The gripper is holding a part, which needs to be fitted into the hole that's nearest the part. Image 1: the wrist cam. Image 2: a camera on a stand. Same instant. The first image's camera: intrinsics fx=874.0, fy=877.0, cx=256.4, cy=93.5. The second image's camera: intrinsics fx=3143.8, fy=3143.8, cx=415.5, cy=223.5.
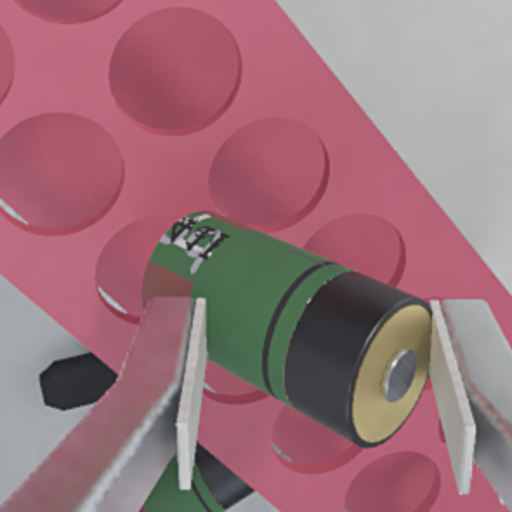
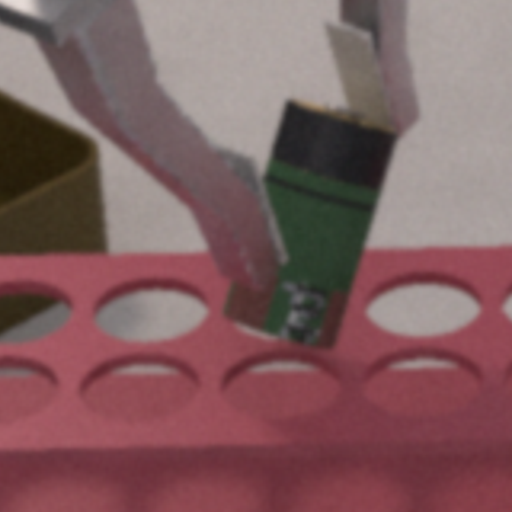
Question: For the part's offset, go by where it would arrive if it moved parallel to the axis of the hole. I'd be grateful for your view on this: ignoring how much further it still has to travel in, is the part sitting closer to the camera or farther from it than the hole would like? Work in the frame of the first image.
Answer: closer

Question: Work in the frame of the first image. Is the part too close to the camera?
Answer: Yes.

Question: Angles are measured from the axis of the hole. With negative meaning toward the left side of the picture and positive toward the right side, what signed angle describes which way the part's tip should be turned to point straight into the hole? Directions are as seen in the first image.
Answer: +32.0°
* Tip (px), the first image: (189,272)
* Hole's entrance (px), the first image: (158,271)
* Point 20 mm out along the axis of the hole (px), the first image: (173,324)
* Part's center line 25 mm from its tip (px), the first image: (282,317)
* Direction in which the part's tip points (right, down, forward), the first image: [-0.73, -0.20, 0.65]
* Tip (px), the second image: (278,331)
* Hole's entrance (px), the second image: (280,384)
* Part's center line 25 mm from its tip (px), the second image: (310,223)
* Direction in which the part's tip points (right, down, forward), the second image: [-0.29, 0.95, 0.08]
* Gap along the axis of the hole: 9.4 mm
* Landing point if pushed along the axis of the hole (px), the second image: (280,366)
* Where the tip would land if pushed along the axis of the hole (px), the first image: (181,249)
